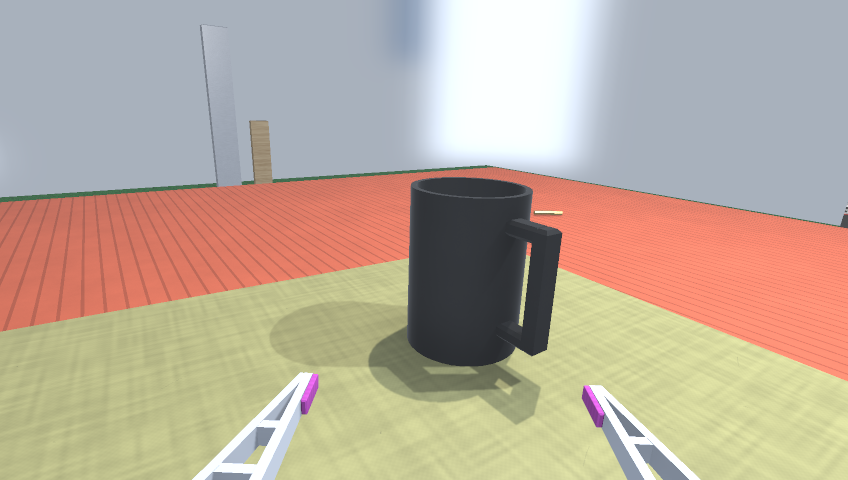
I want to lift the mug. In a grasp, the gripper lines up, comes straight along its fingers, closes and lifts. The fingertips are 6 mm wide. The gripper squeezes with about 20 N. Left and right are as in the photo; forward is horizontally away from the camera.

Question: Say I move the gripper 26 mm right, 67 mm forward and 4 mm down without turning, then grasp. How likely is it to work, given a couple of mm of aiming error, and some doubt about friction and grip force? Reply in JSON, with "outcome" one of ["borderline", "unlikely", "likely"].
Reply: {"outcome": "unlikely"}

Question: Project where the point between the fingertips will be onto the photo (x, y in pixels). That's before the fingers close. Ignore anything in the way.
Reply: (490, 317)

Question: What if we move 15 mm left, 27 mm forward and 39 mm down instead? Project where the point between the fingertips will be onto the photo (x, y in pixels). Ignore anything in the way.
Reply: (410, 419)

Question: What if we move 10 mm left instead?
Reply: (424, 384)

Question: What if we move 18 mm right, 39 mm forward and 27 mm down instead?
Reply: (479, 386)

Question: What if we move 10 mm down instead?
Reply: (448, 406)

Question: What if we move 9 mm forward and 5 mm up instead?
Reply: (449, 361)

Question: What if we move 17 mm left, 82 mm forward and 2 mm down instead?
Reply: (412, 299)

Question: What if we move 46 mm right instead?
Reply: (569, 389)
